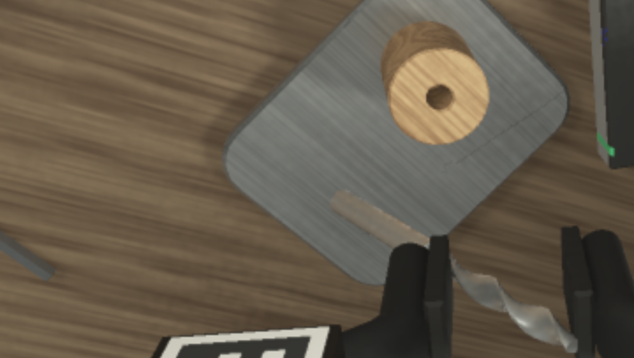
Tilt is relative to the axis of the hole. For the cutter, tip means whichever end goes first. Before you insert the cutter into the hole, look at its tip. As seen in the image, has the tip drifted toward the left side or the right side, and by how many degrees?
The left side, 30 degrees

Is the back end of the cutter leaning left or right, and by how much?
Right, 30°

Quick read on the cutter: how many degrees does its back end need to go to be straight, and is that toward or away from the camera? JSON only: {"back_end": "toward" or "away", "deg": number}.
{"back_end": "toward", "deg": 7}

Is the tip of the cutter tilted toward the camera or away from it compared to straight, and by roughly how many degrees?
Toward the camera, 7°

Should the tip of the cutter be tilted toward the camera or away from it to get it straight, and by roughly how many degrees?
Away from the camera, 7°

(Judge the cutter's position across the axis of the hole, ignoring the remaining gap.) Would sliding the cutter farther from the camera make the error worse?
Yes

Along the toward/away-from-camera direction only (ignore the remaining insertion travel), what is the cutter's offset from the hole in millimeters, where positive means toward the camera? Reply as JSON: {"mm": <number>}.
{"mm": -4}

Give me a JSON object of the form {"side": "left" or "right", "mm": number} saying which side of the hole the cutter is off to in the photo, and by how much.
{"side": "left", "mm": 20}
